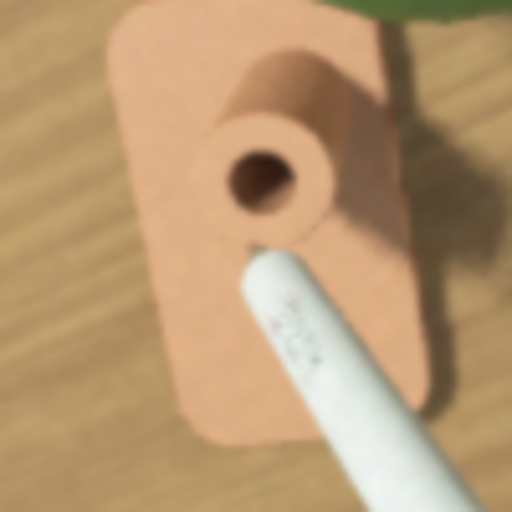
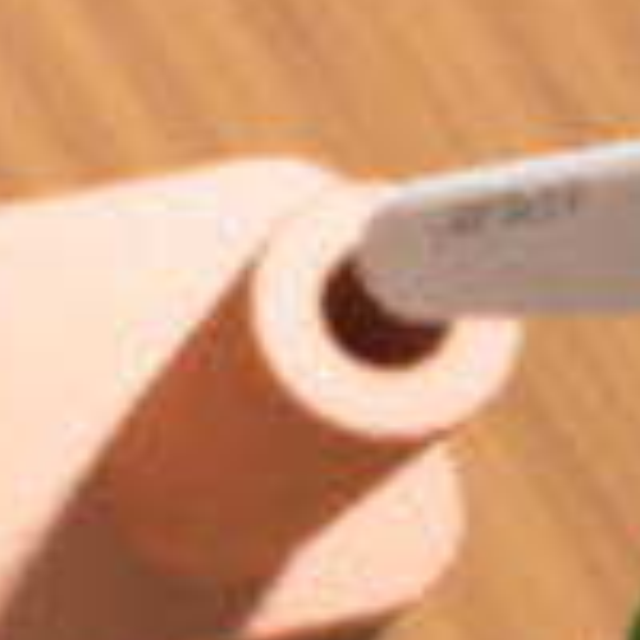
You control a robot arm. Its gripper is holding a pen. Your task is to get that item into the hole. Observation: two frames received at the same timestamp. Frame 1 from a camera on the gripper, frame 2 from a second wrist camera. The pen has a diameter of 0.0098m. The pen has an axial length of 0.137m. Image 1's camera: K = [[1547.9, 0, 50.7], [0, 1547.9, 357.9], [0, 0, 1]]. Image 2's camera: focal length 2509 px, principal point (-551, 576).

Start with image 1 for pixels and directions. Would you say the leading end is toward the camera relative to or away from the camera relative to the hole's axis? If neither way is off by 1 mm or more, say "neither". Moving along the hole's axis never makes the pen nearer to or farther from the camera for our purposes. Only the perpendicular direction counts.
Away

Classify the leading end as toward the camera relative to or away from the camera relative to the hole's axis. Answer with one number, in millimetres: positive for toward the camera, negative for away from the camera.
-6

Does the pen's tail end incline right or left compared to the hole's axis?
Right

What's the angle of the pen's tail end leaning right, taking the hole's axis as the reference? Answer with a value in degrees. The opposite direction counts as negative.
18
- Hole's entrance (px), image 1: (262, 184)
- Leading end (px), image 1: (252, 245)
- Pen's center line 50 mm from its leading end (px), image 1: (341, 380)
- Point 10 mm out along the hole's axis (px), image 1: (255, 202)
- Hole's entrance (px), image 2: (386, 307)
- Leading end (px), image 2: (352, 258)
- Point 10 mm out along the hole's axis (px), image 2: (431, 263)
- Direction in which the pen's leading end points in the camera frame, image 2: [0.03, -0.09, 0.99]
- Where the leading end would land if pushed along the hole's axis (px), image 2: (307, 306)
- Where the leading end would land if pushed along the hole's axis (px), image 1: (260, 223)
